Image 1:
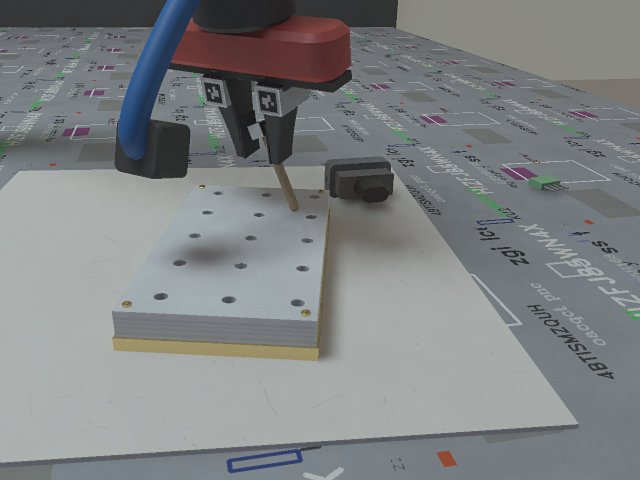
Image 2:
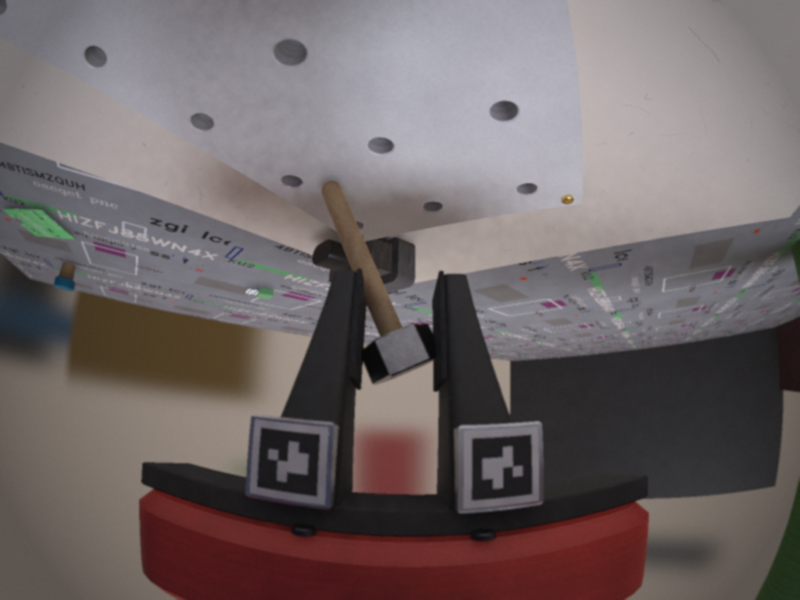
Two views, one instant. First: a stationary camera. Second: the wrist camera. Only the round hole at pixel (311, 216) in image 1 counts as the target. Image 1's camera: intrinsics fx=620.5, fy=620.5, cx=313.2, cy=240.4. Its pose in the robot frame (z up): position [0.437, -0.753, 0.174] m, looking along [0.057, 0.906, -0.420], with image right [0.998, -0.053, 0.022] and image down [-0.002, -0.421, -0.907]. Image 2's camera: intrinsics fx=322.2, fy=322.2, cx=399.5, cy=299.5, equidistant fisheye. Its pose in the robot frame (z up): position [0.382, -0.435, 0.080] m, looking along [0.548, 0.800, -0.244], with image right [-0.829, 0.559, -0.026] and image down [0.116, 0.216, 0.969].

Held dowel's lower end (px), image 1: [296, 211]
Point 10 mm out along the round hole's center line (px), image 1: [311, 202]
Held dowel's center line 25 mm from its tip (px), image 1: [282, 175]
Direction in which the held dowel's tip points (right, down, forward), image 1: [0.36, 0.91, 0.21]
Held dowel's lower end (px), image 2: [328, 183]
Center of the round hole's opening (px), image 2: [291, 181]
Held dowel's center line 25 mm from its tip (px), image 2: [355, 248]
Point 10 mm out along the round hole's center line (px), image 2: [286, 208]
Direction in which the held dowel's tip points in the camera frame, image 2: [-0.40, -0.88, 0.25]
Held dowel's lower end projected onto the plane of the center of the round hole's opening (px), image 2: [328, 182]
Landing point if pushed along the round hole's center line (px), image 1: [296, 212]
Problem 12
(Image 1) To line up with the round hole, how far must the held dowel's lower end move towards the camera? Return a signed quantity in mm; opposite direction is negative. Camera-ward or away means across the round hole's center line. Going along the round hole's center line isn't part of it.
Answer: 7.5
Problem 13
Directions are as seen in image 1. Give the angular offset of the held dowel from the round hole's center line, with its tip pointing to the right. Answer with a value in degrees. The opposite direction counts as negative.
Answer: 22
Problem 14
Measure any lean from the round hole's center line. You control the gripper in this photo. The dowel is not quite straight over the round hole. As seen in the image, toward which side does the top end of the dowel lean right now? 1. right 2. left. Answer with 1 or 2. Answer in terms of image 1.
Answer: 2
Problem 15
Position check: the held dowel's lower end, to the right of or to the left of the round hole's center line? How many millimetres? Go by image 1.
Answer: 9.7 mm left
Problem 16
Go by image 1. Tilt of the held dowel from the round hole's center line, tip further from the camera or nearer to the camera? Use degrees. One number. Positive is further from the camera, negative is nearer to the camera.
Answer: -12
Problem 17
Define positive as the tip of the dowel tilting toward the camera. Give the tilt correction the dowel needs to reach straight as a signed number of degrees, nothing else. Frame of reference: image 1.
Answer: -12
